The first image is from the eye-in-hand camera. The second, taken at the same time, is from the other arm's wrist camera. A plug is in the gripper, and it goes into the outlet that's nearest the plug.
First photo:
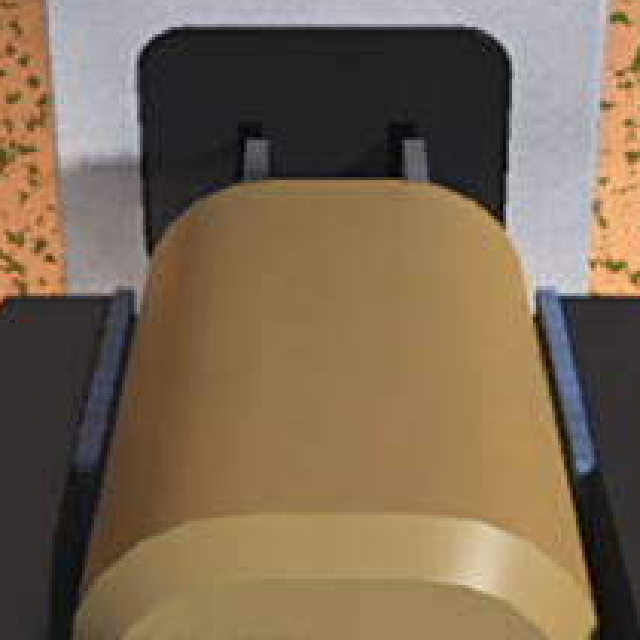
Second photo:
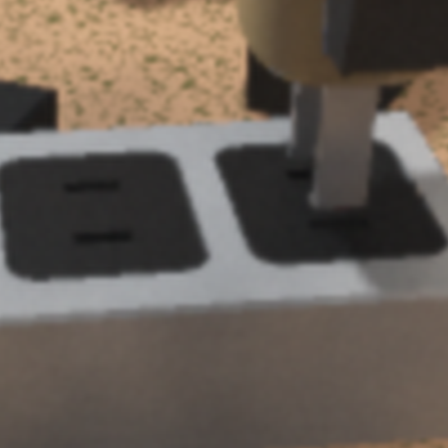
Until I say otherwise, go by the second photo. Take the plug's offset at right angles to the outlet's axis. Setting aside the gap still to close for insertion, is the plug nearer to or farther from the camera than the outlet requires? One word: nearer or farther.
farther
